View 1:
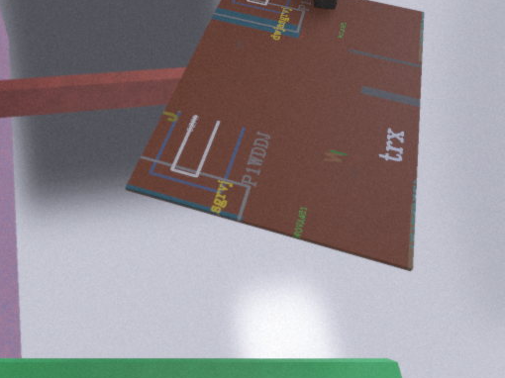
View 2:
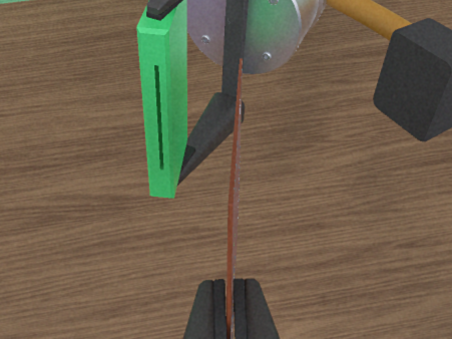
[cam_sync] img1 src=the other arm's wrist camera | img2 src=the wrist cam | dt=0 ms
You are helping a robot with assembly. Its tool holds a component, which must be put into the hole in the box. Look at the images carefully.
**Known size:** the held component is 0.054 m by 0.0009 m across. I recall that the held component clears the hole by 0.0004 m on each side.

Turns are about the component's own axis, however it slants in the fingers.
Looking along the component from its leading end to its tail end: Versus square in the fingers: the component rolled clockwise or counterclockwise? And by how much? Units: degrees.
Counterclockwise, 2°
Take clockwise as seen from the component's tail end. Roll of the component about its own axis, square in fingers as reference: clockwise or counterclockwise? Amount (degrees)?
Clockwise, 2°
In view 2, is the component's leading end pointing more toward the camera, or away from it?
Away
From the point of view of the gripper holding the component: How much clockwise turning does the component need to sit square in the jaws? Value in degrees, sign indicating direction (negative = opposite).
-2
